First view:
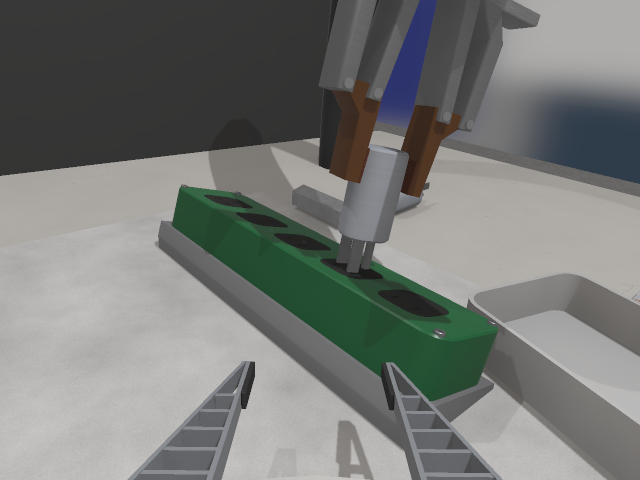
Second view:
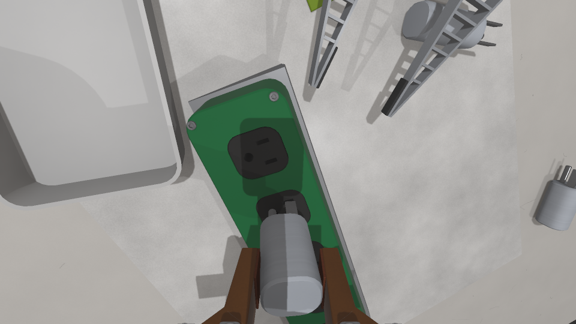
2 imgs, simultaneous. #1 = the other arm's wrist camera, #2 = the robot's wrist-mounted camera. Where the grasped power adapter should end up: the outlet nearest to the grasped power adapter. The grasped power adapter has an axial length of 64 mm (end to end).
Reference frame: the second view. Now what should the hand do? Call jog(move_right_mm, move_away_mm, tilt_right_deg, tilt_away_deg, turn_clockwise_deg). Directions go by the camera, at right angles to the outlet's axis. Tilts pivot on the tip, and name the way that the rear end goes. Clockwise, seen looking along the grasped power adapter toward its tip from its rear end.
jog(1.1, 1.4, -5, 2, -19)
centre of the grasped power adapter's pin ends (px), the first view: [355, 267]
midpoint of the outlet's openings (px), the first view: [351, 268]
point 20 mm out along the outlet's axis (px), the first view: [362, 233]
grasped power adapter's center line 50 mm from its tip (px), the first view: [376, 175]
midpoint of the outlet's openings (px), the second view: [283, 212]
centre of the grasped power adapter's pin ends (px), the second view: [281, 211]
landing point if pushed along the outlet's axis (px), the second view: [281, 210]
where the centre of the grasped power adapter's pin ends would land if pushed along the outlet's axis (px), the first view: [354, 269]
